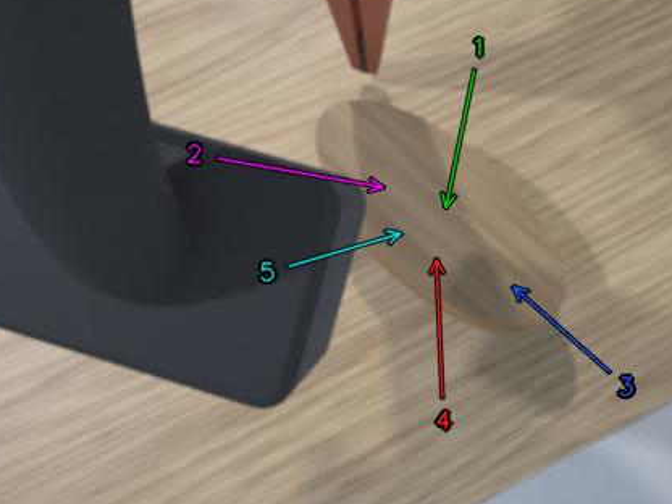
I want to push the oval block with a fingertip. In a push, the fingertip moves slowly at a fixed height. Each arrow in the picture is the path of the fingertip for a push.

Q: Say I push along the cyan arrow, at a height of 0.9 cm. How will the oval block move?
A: It slides along with almost no turn.
